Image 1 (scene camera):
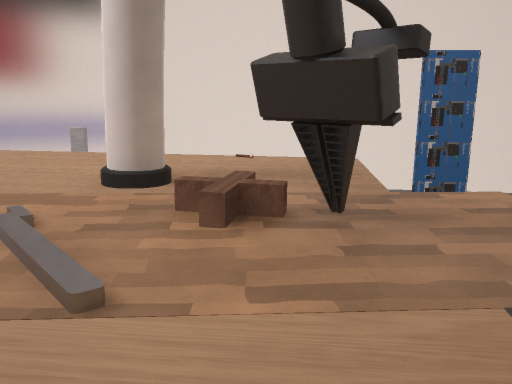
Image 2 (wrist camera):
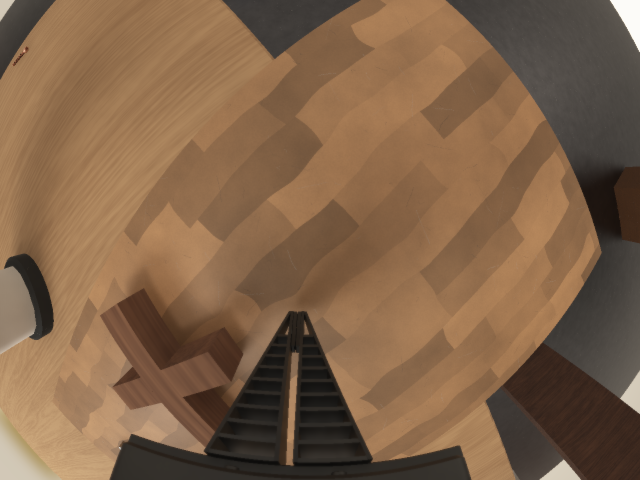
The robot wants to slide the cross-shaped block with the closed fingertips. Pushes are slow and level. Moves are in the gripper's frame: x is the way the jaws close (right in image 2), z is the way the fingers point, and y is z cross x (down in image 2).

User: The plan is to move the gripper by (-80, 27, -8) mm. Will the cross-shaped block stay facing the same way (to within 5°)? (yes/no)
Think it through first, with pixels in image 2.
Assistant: The push goes from (297, 314) to (183, 345).
In image 2, it goes mostly left.
The center of mass is at (170, 374). Projected to the push's height, it's at (176, 367).
The push's line passes above the center of mass.
Pushing left, above the center of mass, turns it counterclockwise.
Answer: no

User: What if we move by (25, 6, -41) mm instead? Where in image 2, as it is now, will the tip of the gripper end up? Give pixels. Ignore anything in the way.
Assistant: (345, 378)

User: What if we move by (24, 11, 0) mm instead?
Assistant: (337, 327)

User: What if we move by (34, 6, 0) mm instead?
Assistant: (354, 321)
